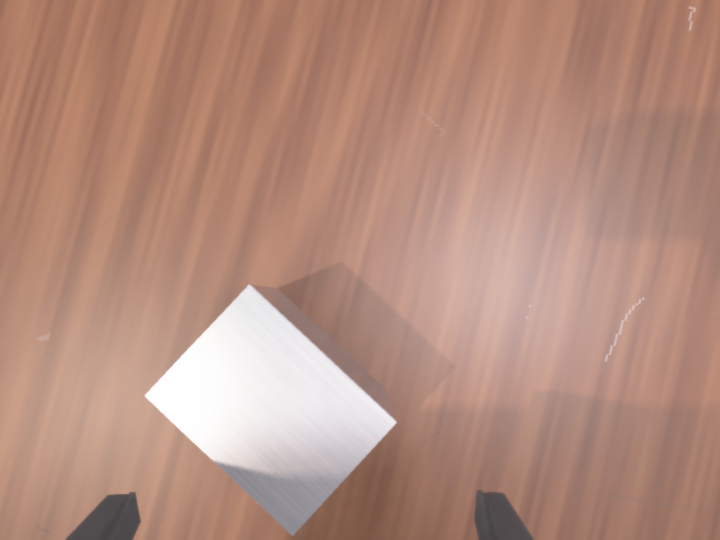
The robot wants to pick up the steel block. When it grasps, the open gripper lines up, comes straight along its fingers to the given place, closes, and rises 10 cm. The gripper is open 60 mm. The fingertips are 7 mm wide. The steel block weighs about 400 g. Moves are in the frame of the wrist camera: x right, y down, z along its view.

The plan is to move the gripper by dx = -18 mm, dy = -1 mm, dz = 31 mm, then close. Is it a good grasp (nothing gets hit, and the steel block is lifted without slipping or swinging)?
No.
